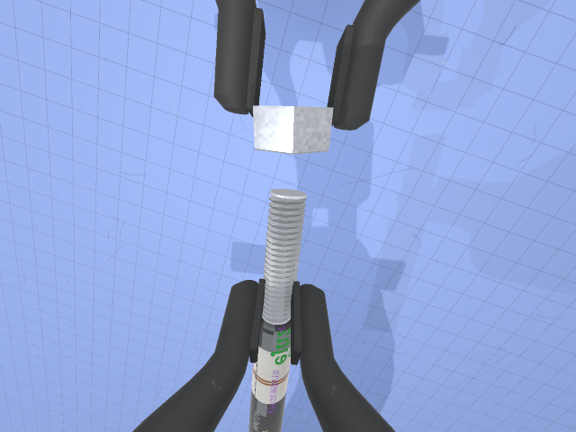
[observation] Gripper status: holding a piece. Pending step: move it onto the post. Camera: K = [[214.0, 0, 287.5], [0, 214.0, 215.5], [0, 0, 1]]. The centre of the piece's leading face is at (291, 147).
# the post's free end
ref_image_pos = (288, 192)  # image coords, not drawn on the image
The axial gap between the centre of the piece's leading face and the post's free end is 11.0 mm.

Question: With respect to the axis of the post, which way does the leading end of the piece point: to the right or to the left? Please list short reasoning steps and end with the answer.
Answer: Leading end at (291, 147)
10 mm back along its center line: (292, 99)
If it were straight, that would be at (295, 100)
The difference has a component of 3.2 px to the left
At about 4.58 px/mm, that's 3.2 / 4.58 = 0.7 mm
Its rear end leans asin(0.7 / 10) = 4° that way, so its leading end points to the right
Final answer: Right
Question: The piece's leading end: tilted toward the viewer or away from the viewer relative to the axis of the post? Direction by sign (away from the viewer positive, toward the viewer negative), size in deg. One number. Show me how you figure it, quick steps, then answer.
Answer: If it were straight, the piece would be seen about 90° from end-on
It's seen about 82° from end-on
Its rear end leans 90 - 82 = 8° toward the viewer, so its leading end points away from the viewer
Final answer: 8
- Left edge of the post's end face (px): (270, 190)
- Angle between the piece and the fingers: 14 degrees
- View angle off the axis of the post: 79 degrees
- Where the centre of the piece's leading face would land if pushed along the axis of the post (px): (286, 193)
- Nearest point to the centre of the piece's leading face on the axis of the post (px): (292, 147)
